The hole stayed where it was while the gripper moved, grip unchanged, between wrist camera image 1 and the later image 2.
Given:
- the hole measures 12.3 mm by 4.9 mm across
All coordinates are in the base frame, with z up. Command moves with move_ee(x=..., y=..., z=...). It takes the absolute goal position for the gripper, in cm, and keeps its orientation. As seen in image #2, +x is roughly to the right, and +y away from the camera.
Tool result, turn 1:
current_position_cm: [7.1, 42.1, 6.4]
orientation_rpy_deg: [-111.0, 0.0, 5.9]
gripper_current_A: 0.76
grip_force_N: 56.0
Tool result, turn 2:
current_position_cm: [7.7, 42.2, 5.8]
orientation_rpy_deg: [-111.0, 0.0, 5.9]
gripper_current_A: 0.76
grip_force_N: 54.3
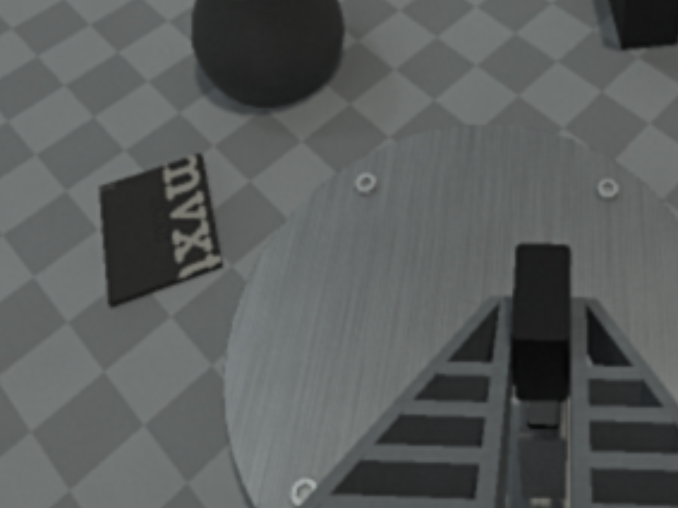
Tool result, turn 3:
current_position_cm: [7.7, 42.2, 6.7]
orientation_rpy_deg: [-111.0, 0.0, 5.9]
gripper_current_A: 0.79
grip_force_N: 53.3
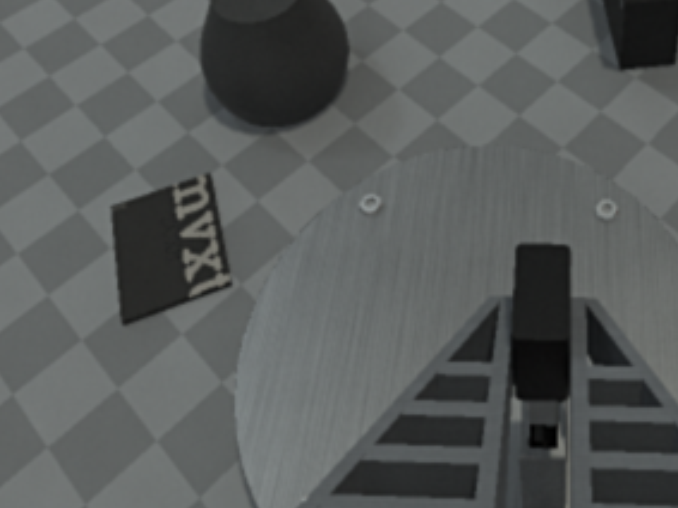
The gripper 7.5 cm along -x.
move_ee(x=0.2, y=42.2, z=6.7)
